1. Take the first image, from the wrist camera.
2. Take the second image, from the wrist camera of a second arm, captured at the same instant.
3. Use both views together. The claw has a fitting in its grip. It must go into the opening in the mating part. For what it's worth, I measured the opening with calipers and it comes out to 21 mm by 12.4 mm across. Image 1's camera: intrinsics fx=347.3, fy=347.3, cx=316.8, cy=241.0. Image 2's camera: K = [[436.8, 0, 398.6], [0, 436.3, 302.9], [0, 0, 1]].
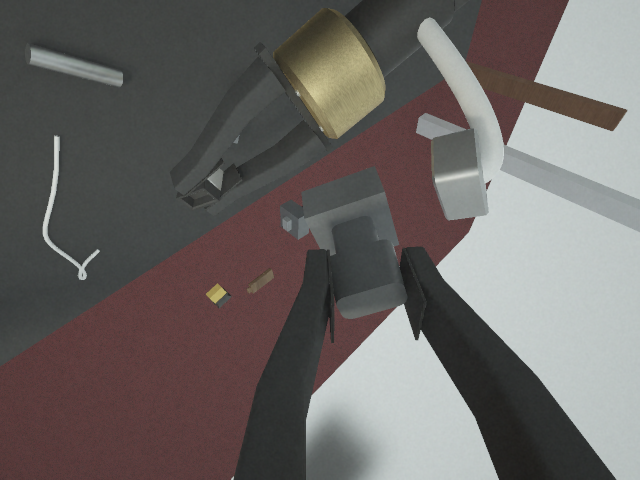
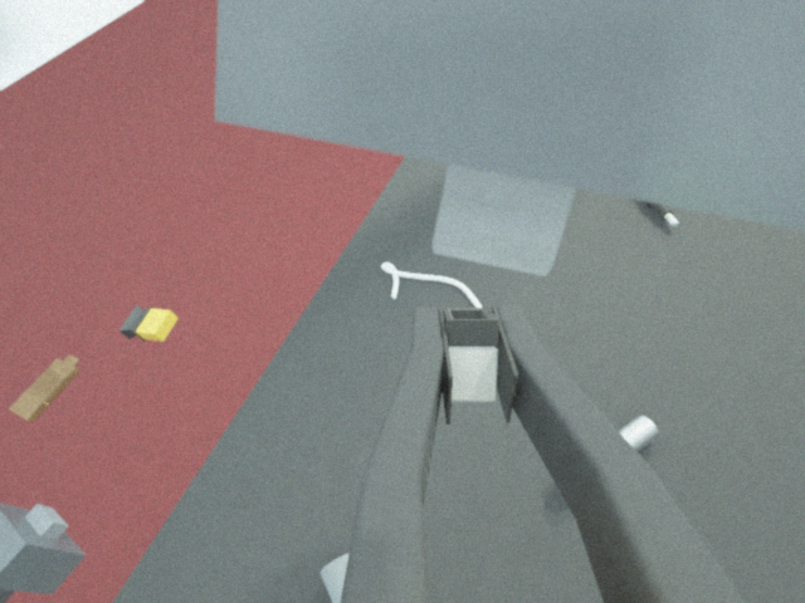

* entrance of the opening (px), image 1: [197, 200]
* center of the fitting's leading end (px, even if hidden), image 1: [345, 197]
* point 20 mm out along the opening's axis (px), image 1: [193, 222]
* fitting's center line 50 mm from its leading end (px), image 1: [361, 257]
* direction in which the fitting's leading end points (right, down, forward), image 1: [-0.10, -0.71, 0.70]
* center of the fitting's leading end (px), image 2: [486, 246]
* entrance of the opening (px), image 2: [468, 313]
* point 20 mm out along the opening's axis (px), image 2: [469, 259]
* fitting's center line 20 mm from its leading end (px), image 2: [534, 51]
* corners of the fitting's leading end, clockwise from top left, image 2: [446, 225], [524, 241], [545, 276], [433, 253]
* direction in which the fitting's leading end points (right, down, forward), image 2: [-0.17, 0.93, 0.34]
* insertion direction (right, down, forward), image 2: [0.01, 0.99, 0.17]
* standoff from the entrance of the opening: 29 mm
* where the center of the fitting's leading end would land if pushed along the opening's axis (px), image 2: [480, 478]
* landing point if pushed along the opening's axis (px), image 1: [342, 161]

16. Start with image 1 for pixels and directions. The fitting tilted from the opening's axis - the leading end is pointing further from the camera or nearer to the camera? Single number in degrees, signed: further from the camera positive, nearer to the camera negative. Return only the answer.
+14.5

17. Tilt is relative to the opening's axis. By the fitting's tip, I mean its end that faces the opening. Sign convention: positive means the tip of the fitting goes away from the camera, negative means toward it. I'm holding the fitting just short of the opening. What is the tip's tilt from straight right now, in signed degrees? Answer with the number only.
14.5

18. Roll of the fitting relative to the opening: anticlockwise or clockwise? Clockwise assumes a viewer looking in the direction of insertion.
clockwise

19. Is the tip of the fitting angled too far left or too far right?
Too far left

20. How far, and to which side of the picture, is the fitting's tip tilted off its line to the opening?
1.9° to the left

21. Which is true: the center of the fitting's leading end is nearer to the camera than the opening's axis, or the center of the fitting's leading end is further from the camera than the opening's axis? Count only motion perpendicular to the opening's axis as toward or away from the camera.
nearer

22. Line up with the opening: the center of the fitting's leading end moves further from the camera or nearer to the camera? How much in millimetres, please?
further, 54 mm

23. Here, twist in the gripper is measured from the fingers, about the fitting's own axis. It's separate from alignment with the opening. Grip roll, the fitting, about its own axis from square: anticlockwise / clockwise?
anticlockwise
